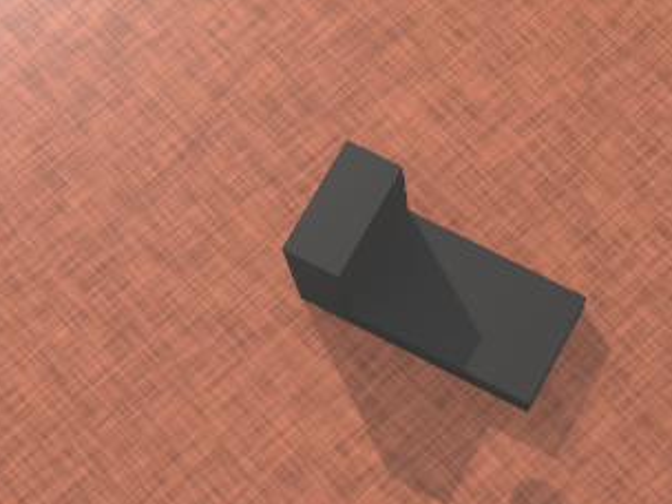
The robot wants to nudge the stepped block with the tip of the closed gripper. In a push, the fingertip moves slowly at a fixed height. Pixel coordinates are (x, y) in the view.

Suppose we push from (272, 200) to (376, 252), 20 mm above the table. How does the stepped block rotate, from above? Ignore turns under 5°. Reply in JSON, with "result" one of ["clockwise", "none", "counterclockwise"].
{"result": "none"}
